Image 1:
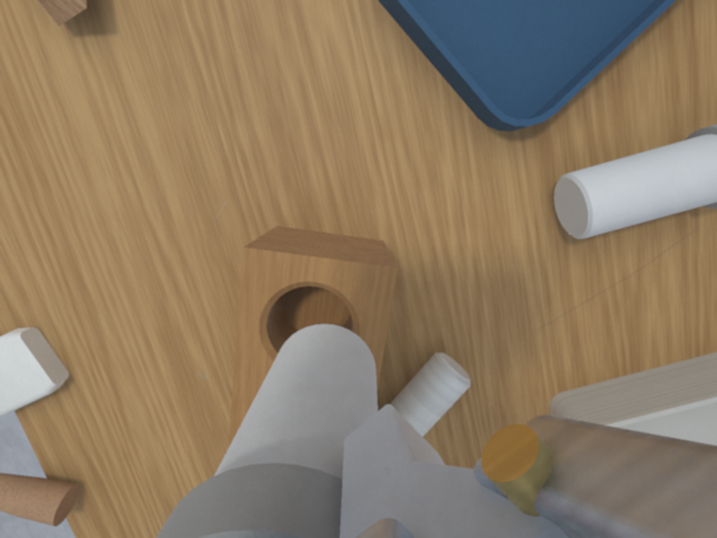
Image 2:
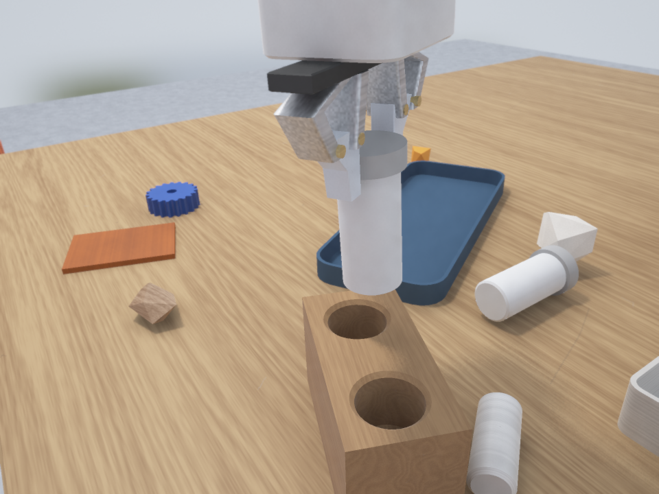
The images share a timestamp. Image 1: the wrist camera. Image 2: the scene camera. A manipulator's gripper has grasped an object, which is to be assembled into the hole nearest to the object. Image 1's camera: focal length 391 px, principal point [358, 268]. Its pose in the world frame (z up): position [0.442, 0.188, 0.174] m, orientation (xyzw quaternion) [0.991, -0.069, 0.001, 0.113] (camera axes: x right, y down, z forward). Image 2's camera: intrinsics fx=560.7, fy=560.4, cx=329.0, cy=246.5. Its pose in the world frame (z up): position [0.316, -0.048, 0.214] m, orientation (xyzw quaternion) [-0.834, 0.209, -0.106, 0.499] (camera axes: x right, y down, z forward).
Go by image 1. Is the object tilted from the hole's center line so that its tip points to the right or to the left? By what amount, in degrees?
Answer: Right, 2°

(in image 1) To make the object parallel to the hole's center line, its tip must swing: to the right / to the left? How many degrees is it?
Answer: Left, 2°

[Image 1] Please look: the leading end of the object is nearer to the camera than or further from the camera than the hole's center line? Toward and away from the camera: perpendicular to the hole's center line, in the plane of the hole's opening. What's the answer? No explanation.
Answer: Further
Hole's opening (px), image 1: [309, 330]
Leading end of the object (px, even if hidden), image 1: [326, 369]
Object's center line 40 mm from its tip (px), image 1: [301, 479]
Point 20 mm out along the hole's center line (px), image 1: [301, 357]
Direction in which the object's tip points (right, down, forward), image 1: [0.02, -0.21, 0.98]
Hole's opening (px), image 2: [357, 318]
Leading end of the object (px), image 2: [372, 280]
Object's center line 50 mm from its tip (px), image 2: [368, 178]
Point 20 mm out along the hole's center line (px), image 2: [356, 282]
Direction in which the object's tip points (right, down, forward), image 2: [0.07, 0.87, 0.48]
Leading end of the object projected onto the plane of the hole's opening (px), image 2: [372, 318]
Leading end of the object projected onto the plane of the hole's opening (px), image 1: [330, 338]
